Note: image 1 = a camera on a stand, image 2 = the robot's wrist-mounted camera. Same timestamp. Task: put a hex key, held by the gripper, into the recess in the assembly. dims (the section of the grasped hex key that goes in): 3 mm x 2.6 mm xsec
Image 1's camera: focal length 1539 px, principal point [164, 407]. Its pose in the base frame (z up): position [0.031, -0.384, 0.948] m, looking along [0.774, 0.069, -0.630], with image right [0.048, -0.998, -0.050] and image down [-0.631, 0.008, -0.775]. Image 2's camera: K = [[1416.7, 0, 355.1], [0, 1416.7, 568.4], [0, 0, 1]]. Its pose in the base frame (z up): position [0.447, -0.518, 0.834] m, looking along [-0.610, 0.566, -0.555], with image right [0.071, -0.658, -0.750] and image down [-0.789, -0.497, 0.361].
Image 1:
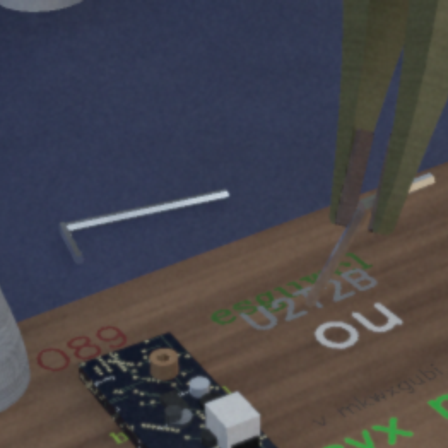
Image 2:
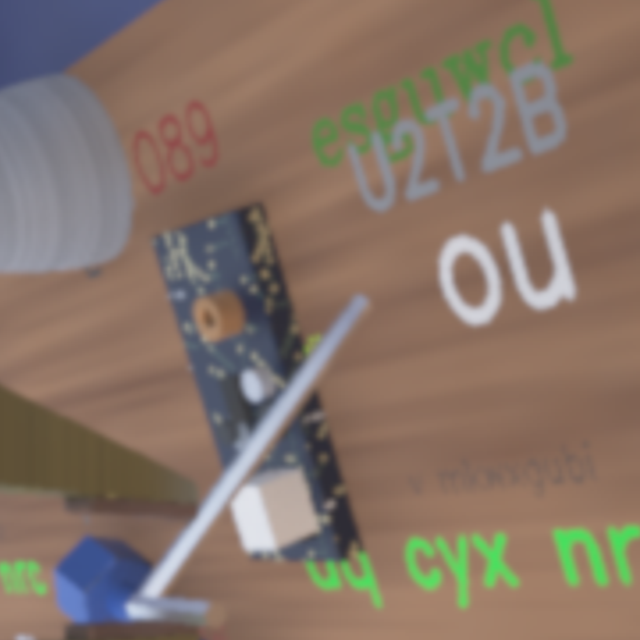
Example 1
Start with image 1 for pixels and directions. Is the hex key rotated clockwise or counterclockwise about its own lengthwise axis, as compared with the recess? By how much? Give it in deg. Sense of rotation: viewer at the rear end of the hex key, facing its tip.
Can't tell exactly from this view: somewhere between 40 degrees clockwise and 8 degrees counterclockwise. A closer look or another angle would help.
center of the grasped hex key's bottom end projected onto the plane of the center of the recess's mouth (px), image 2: [374, 296]
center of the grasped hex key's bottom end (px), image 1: [309, 302]
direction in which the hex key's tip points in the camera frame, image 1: [-0.17, 0.38, 0.91]

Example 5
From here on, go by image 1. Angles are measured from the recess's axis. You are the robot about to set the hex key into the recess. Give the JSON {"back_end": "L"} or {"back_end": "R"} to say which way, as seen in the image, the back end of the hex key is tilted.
{"back_end": "R"}
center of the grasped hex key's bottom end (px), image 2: [362, 300]
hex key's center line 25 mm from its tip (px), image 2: [261, 442]

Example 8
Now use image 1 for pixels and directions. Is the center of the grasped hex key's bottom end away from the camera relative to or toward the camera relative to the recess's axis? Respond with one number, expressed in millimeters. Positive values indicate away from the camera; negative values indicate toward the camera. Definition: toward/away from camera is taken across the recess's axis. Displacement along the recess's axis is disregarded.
19

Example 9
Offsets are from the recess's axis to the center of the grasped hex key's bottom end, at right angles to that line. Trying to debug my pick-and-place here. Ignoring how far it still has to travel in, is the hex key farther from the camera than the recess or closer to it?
Farther

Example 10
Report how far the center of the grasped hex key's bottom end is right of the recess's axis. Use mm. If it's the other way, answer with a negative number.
38
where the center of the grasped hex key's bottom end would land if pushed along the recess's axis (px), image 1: [309, 309]

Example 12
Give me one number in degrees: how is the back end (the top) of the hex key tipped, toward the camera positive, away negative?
+28°

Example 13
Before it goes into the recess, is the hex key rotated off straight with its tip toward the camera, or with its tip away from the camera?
It's rotated with its tip away from the camera.
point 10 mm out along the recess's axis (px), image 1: [161, 325]
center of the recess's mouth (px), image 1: [163, 357]
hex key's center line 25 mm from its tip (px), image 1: [335, 257]
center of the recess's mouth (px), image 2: [207, 319]
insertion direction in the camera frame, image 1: [0.05, 0.78, 0.63]
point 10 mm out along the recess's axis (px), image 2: [154, 336]

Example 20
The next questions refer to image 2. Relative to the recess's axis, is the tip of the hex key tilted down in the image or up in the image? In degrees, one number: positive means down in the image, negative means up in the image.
-31

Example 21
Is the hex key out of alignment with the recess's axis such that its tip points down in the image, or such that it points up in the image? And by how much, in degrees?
31 degrees up
